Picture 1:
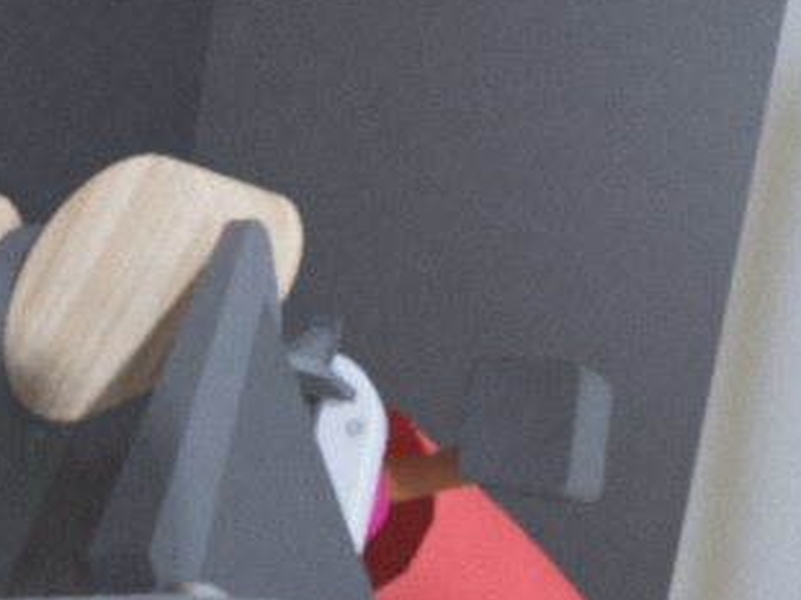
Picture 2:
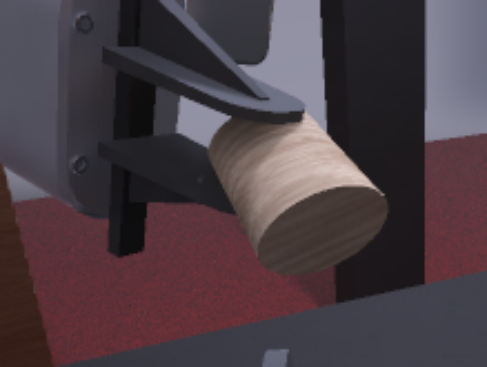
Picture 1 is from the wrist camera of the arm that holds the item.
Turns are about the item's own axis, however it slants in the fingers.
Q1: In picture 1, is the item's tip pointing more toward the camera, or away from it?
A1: away

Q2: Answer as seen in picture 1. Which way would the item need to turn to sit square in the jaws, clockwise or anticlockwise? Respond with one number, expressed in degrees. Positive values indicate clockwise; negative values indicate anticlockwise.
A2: -30

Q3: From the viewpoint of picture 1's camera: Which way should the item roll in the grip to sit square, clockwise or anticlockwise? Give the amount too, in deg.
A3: anticlockwise, 30 deg

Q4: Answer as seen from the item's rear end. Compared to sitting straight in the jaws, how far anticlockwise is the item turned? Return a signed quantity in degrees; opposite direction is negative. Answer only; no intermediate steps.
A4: -30
